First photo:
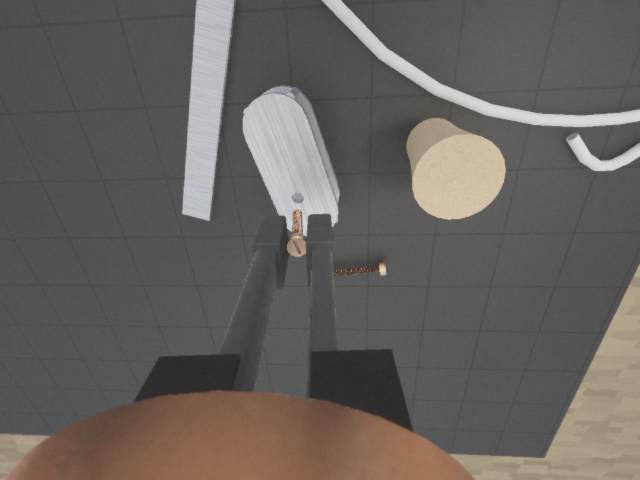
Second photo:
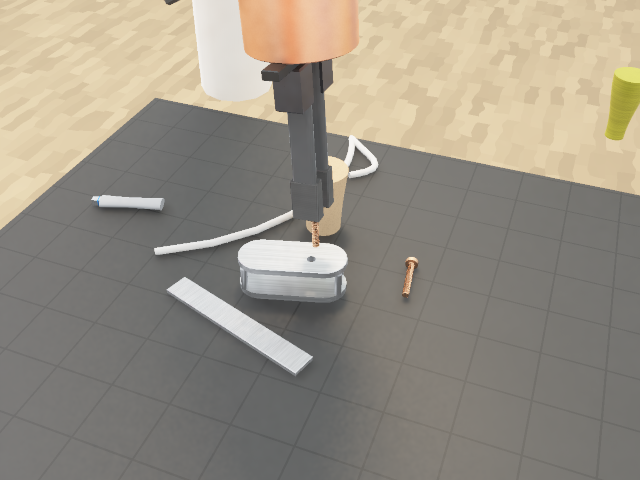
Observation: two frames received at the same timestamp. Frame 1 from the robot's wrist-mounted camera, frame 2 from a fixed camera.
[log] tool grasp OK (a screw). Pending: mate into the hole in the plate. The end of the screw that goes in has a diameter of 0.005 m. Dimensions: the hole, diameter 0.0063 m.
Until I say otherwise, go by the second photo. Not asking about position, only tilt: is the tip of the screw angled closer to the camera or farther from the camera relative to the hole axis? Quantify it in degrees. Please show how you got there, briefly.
If it were straight, the screw would be seen about 50° from end-on
It's seen about 59° from end-on
Its back end leans 59 - 50 = 9° farther from the camera, so its tip points closer to the camera
Final answer: 9 degrees closer

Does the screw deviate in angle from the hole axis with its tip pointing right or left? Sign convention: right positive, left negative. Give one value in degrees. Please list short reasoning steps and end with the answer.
Tip at (315, 245)
10 mm back along its center line: (315, 233)
If it were straight, that would be at (315, 234)
The difference has a component of 0.4 px left
At about 1.47 px/mm, that's 0.4 / 1.47 = 0.3 mm
Its back end leans asin(0.3 / 10) = 2° that way, so its tip points right
Final answer: 2

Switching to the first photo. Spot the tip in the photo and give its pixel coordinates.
(297, 213)

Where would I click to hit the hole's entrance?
(297, 198)

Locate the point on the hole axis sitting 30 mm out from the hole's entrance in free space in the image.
(289, 225)

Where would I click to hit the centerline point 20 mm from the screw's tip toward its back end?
(297, 229)

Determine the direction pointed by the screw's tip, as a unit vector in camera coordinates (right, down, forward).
[-0.05, -0.43, 0.90]

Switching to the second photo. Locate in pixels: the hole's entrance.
(311, 259)

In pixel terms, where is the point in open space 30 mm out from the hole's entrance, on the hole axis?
(311, 225)

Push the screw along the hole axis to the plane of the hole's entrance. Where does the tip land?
(315, 259)

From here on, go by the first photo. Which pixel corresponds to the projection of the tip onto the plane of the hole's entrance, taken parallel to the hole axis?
(300, 203)

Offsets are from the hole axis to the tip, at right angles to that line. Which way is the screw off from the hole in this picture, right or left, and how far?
Right, 2.1 mm

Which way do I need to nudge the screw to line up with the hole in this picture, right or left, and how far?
Left, 2.1 mm
